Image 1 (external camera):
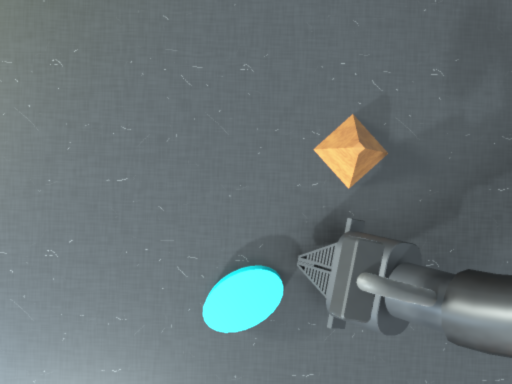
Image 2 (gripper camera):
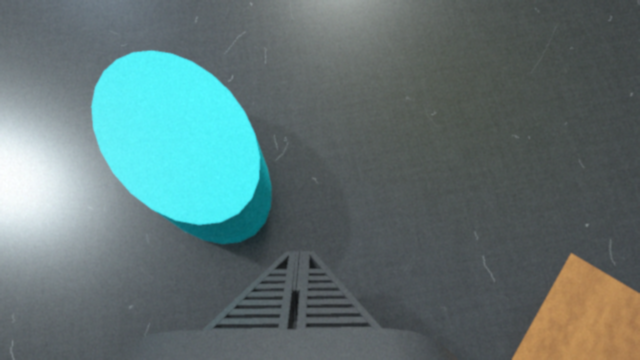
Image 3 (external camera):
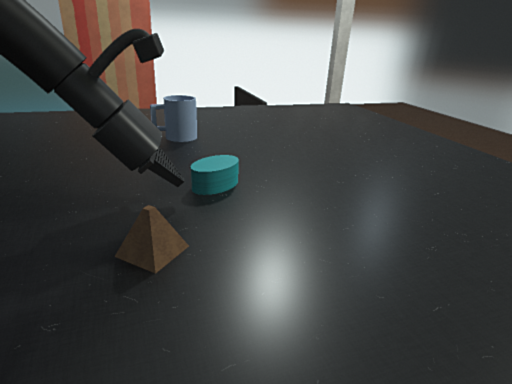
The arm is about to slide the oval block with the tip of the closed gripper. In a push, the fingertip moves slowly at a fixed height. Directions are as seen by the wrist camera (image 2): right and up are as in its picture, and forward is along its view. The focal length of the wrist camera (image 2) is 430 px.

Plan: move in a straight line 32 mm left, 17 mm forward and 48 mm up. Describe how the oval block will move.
It slides, and turns counterclockwise by about 10° (seen from above).
